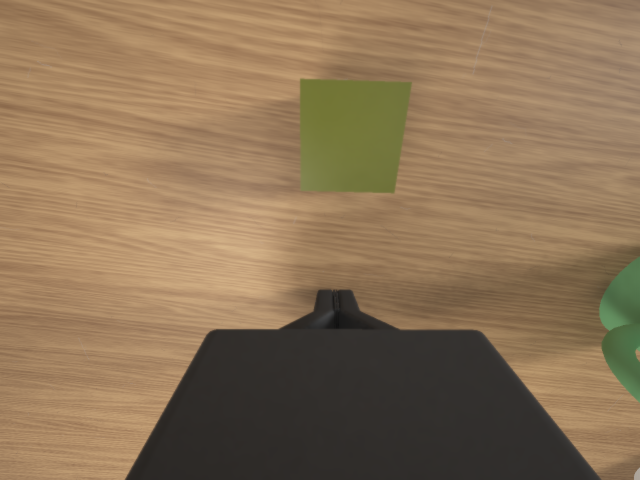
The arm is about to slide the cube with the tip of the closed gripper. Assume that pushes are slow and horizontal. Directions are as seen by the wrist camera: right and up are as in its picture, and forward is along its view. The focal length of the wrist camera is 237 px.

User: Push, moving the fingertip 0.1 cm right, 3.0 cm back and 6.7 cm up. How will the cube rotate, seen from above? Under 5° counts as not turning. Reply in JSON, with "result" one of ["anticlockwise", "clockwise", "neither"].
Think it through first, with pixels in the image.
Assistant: The push goes from (334, 302) to (342, 163).
In the image, it goes mostly up.
The center of mass is at (346, 139).
The push's line passes through the center of mass.
Pushing up, through the center of mass, slides it with almost no turn.
Answer: {"result": "neither"}
